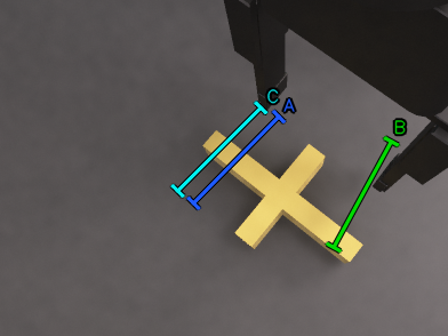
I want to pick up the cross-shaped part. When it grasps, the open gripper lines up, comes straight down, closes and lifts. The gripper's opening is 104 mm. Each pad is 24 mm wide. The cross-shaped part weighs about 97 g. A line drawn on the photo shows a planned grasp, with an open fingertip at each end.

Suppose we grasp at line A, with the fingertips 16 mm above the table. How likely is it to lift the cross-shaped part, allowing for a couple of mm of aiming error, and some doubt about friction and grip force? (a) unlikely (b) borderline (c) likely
c
